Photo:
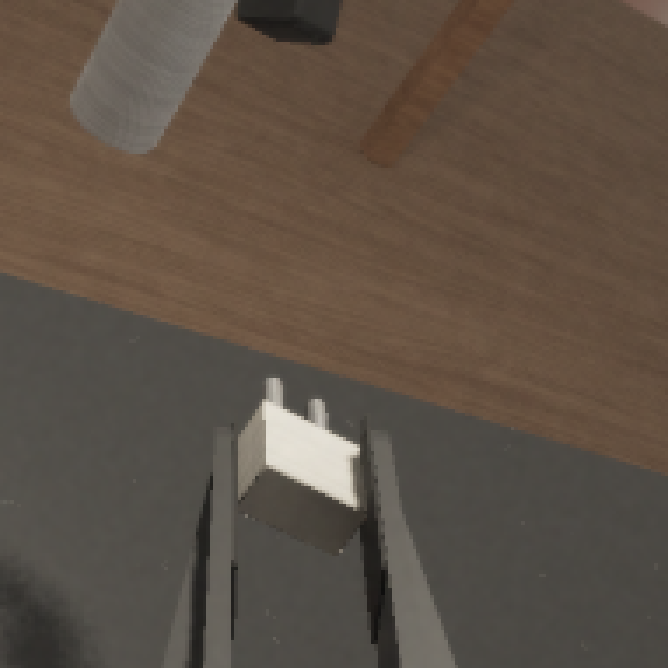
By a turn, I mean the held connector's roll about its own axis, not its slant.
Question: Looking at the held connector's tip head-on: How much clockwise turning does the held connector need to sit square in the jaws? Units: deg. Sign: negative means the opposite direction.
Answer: 28
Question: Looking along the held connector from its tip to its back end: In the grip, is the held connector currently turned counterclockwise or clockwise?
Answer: counterclockwise
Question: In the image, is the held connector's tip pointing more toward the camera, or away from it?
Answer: away
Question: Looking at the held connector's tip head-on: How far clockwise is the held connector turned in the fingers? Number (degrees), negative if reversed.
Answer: -28
